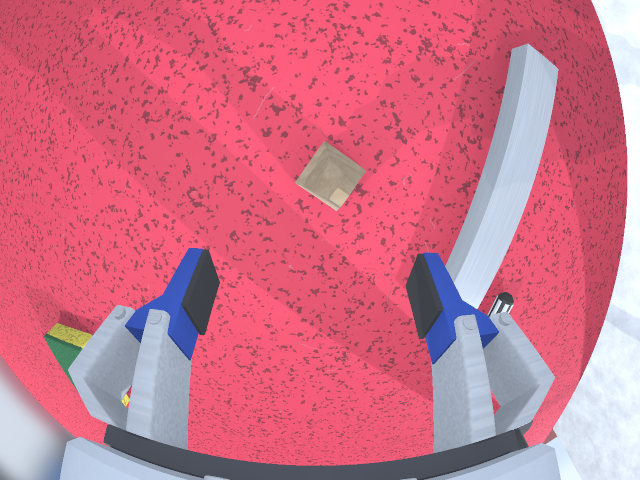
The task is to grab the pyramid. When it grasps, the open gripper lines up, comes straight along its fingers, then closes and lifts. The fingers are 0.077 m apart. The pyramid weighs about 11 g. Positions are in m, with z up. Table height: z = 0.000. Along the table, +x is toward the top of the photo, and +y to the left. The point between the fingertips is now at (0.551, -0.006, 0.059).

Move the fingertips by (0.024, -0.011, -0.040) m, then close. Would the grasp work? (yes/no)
yes

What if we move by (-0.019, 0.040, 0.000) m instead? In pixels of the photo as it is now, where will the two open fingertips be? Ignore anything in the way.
(147, 299) and (311, 312)

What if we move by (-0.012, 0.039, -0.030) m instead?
(172, 259) and (312, 264)

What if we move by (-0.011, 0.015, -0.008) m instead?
(195, 279) and (368, 284)

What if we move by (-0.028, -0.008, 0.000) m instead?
(244, 323) and (417, 324)
